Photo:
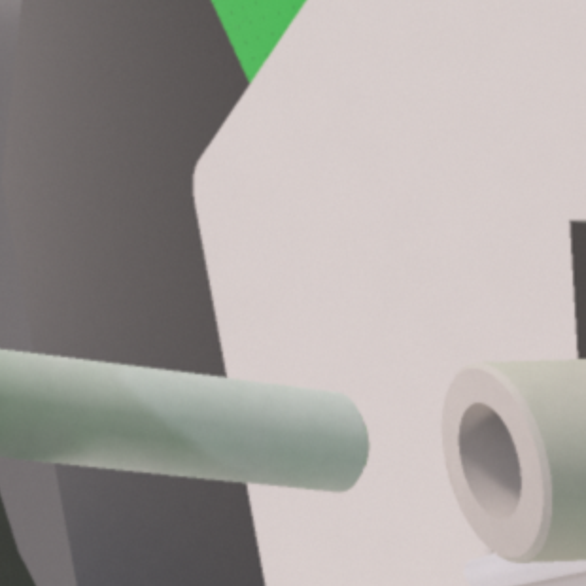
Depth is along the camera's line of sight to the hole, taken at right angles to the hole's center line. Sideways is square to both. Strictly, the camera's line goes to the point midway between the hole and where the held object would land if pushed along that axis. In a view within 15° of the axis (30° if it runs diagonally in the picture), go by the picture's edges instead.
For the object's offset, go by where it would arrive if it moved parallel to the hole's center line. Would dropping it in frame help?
Yes
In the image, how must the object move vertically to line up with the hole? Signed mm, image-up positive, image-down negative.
-2 mm
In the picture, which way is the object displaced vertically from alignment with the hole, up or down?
Up
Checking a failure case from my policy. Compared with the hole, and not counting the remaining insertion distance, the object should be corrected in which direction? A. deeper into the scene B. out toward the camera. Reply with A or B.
A
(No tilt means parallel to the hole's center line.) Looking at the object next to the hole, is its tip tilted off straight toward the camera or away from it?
Its tip is tilted off away from the camera.
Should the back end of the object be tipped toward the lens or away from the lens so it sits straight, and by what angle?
Away from the lens, 13°
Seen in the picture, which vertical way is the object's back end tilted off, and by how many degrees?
Up, 7°
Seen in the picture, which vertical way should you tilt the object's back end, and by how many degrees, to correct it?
Down, 7°
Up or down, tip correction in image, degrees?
Up 7°
